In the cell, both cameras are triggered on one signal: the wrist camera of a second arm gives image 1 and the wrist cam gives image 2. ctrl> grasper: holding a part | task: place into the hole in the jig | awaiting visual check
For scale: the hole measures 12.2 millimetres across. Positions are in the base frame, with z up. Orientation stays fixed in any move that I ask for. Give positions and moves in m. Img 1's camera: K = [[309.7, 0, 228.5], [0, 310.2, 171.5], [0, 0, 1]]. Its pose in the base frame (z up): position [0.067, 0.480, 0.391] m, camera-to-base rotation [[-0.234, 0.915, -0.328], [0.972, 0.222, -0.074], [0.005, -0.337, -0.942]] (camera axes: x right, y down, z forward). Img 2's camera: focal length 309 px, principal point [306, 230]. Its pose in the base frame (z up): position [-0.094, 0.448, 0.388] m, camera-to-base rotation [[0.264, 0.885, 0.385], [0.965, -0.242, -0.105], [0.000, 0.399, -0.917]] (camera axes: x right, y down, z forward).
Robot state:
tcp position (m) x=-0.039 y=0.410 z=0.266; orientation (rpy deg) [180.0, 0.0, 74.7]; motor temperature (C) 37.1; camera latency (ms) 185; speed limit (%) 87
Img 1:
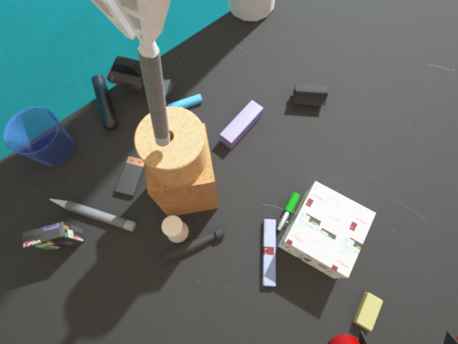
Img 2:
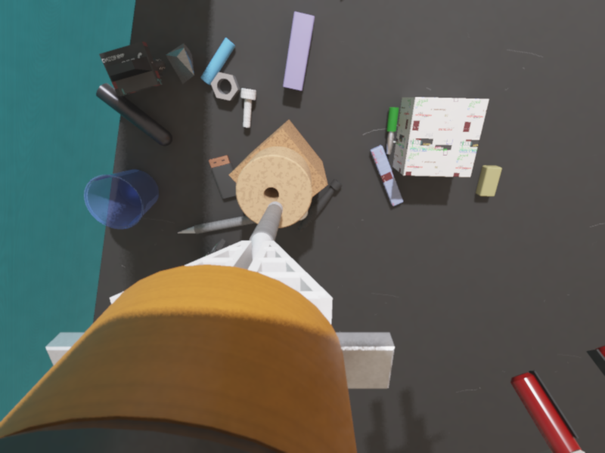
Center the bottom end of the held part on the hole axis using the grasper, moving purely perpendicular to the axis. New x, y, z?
x=-0.048 y=0.409 z=0.266
